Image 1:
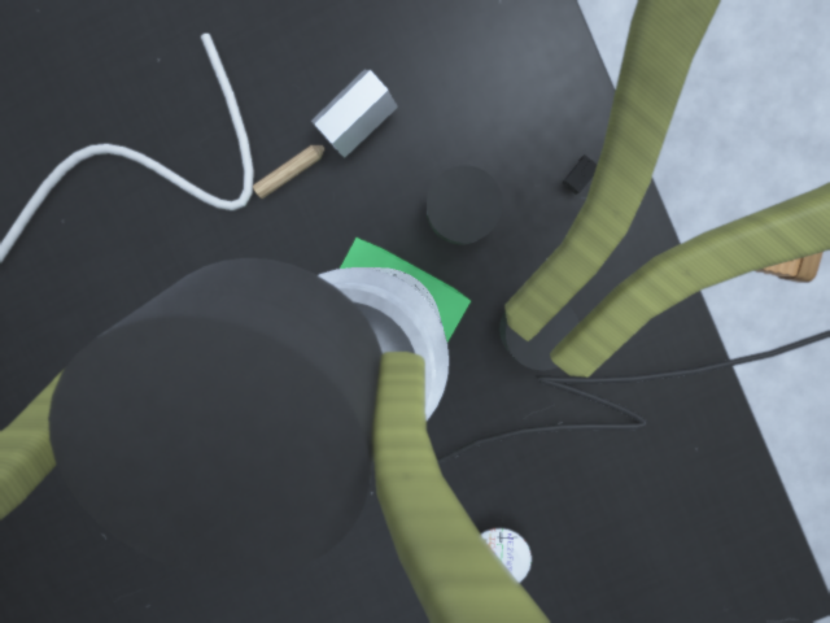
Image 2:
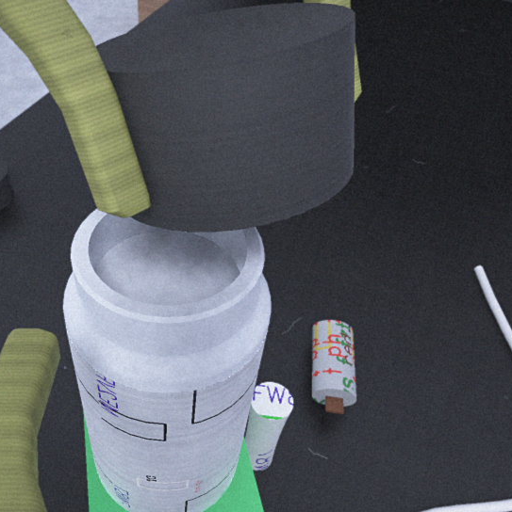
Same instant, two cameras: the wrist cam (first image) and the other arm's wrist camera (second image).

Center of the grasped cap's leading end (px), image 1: (266, 372)
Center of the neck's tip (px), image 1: (344, 375)
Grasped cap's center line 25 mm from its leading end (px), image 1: (213, 459)
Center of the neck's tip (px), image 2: (167, 244)
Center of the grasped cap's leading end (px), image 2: (230, 174)
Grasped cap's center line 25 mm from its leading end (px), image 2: (214, 37)
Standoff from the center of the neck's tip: 14 mm
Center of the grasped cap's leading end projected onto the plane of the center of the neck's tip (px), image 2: (224, 229)
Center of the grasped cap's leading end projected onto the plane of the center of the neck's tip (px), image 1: (288, 359)

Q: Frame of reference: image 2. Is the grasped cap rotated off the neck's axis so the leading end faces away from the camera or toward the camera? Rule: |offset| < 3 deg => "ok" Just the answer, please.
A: Toward

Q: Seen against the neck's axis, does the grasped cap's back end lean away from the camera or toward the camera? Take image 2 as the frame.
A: Away

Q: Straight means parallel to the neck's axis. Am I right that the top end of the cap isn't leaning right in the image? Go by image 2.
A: Yes

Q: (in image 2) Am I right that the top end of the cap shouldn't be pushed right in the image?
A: No

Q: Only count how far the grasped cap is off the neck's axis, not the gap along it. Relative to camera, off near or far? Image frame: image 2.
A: Far

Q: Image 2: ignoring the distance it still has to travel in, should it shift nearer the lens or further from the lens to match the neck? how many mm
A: nearer the lens, 6 mm
